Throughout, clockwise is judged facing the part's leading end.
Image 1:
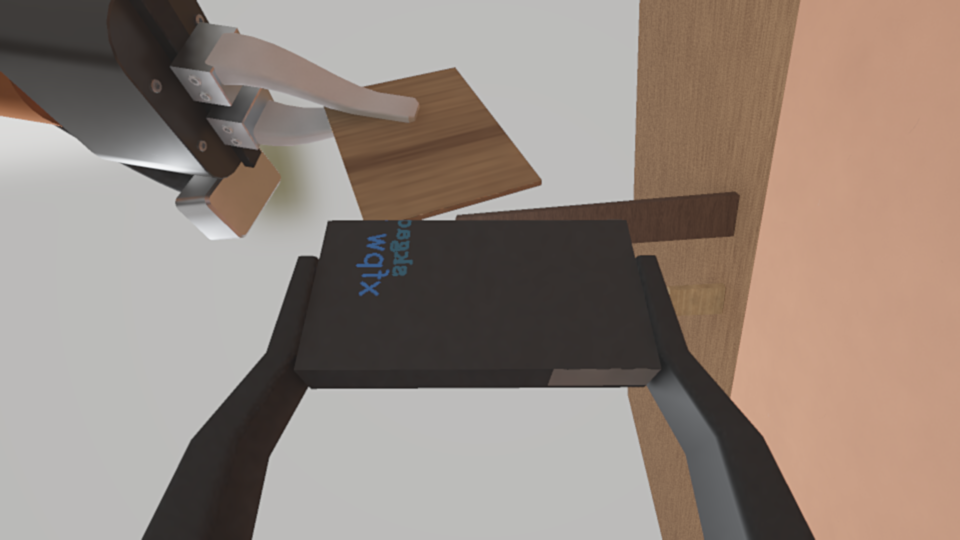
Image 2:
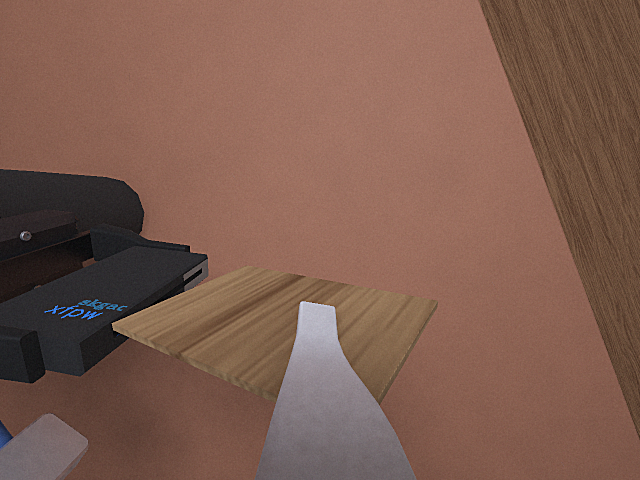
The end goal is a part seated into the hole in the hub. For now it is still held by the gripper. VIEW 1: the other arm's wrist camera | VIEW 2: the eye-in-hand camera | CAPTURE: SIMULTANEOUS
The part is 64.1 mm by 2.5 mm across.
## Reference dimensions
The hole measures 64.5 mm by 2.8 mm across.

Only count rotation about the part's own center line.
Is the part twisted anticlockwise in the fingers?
no

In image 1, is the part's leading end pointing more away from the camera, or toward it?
toward

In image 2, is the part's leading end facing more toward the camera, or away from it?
away

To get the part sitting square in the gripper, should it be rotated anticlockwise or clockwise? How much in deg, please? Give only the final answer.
3 degrees anticlockwise
